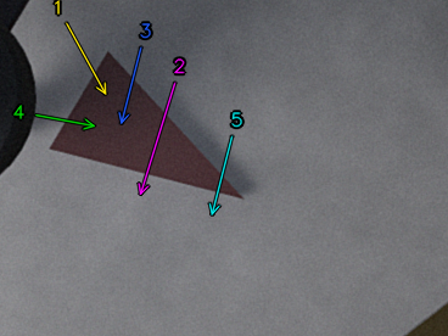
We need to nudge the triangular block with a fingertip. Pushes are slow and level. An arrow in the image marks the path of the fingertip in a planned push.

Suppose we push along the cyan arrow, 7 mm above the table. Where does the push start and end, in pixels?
From (232, 136) to (212, 214)

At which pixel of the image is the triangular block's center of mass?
(134, 133)

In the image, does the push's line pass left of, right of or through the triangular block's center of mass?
Right of it

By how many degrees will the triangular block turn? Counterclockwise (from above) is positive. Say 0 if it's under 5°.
-24
